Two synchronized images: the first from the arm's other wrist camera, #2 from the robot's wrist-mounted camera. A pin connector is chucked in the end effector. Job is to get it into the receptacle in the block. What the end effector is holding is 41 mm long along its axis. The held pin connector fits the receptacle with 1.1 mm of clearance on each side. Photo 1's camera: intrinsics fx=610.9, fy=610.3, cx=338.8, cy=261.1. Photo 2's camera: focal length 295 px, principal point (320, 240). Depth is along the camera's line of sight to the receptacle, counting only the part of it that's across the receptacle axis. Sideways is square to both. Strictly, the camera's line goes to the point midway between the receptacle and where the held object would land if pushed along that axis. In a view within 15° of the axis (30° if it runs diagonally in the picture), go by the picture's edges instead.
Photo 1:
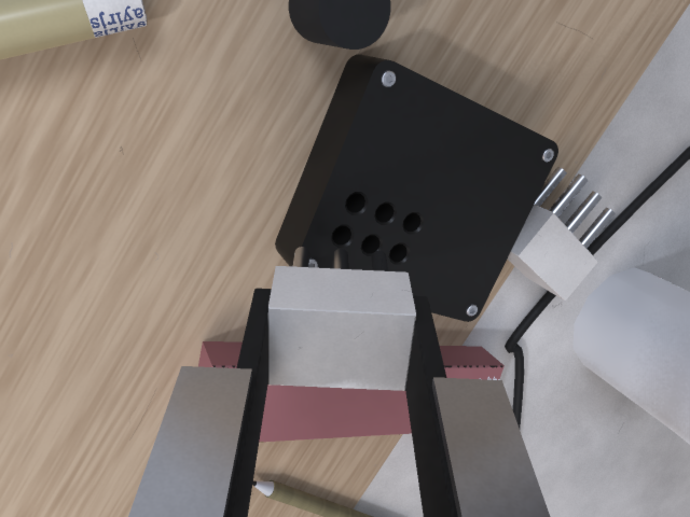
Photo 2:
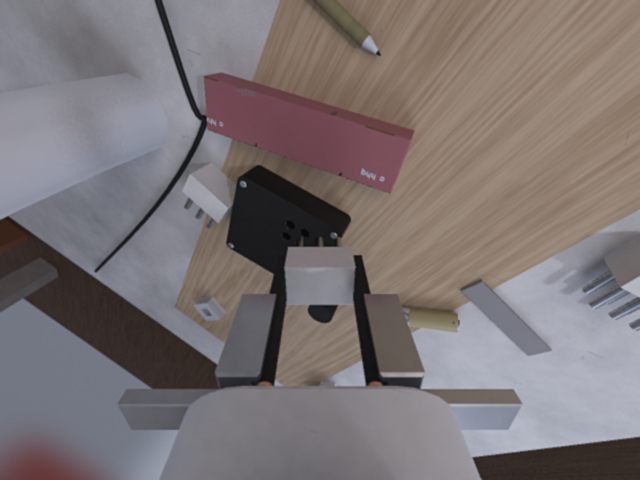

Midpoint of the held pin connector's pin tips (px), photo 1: (339, 271)
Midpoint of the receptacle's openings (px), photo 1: (378, 229)
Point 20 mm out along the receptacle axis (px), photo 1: (406, 250)
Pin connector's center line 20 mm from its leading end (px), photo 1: (339, 306)
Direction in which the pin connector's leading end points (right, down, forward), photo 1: [0.00, -0.49, 0.87]
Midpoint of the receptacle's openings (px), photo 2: (301, 239)
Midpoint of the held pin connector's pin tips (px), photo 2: (319, 248)
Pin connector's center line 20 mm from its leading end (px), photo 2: (319, 265)
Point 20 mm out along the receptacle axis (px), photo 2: (289, 255)
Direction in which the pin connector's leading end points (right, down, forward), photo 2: [0.00, -0.49, 0.87]
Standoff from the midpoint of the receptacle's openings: 14.1 mm
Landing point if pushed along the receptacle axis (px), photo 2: (327, 236)
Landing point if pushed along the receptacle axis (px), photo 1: (323, 255)
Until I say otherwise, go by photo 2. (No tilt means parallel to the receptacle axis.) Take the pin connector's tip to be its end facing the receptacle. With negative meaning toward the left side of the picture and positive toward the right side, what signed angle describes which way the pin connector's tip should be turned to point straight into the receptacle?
+15.4°
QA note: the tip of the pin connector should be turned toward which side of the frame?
Right
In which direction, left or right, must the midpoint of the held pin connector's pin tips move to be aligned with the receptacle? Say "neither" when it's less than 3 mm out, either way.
Left
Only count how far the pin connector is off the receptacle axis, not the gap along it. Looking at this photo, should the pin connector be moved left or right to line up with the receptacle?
It should be moved left.
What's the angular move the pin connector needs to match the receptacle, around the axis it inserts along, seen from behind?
22.3 degrees clockwise
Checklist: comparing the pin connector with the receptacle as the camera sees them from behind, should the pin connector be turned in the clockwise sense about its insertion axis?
Yes
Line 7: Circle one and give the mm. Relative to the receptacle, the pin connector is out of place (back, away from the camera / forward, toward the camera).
Forward, toward the camera, 16.4 mm
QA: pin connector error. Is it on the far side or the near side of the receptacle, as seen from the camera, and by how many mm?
Near side, 16.4 mm
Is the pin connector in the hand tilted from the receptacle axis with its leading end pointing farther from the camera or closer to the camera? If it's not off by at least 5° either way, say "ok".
Farther
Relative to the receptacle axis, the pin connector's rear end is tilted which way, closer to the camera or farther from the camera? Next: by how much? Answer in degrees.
17.2° closer
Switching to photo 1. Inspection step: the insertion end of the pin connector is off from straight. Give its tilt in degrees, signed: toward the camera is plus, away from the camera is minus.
-12.0°
